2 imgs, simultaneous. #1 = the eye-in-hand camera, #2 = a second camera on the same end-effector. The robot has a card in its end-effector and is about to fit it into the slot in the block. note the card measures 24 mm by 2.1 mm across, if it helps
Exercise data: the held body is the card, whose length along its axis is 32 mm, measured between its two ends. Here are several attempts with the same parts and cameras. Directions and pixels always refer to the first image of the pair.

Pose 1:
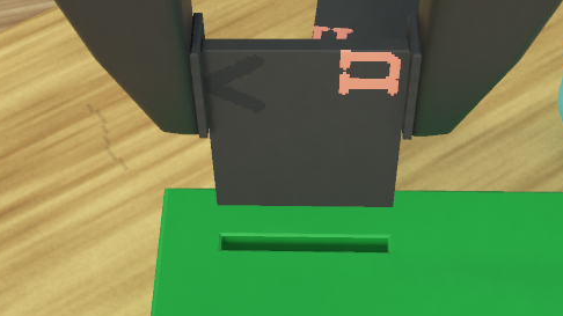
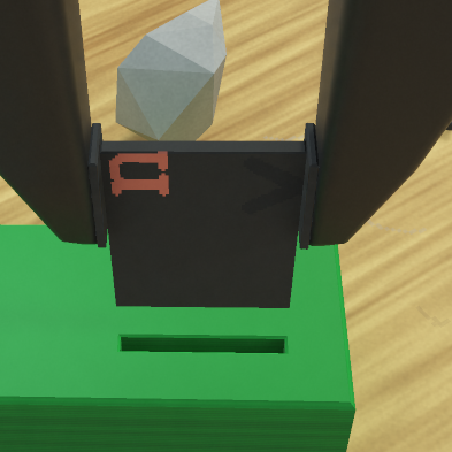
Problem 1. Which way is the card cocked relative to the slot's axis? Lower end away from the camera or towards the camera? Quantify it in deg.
0 degrees

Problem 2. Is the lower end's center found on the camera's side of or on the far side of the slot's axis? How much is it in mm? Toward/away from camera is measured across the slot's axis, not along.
0.0 mm

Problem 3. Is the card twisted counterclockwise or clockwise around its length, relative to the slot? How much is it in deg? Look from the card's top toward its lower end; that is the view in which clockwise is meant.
0 degrees

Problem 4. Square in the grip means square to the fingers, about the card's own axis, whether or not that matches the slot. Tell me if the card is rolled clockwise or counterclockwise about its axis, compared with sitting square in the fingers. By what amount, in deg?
0 degrees
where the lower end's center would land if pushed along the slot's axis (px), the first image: [304, 242]

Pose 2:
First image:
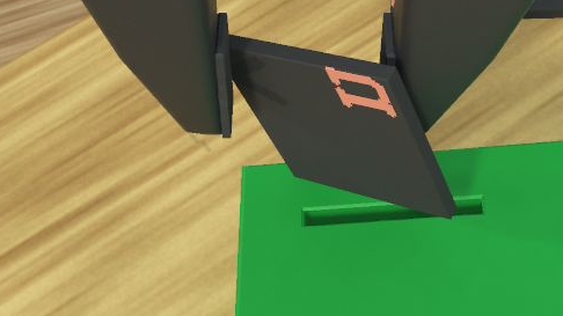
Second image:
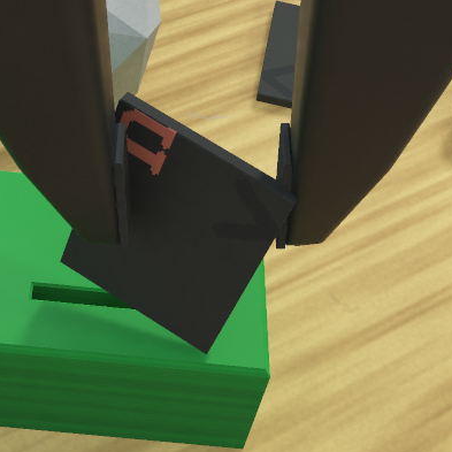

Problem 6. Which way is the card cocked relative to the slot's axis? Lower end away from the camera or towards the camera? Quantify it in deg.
away, 1 degree

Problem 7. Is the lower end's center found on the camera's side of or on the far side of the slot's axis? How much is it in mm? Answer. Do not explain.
far side, 2.2 mm

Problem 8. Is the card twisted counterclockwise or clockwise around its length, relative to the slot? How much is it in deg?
clockwise, 26 degrees

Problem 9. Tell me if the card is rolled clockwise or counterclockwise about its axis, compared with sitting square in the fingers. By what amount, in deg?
clockwise, 26 degrees
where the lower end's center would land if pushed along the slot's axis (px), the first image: [374, 199]

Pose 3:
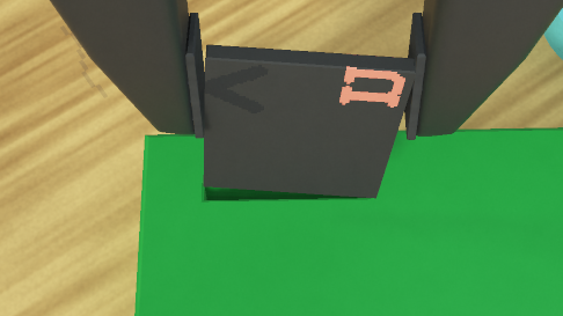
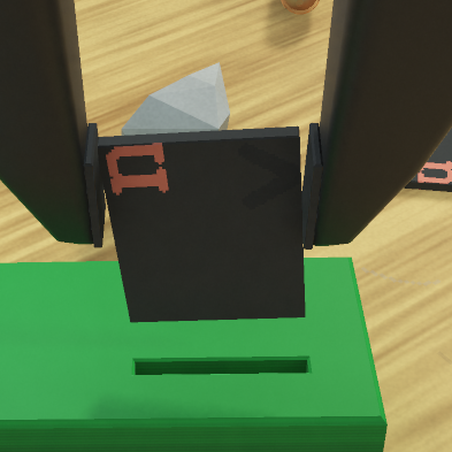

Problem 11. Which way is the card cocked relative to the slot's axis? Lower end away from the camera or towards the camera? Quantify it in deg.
towards, 4 degrees

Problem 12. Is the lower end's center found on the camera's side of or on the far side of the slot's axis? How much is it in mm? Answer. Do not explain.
camera's side, 2.5 mm

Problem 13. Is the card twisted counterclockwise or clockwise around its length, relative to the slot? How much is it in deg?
clockwise, 3 degrees

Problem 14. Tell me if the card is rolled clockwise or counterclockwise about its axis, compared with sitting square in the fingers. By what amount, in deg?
clockwise, 1 degree
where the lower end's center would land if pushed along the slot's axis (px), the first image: [290, 206]
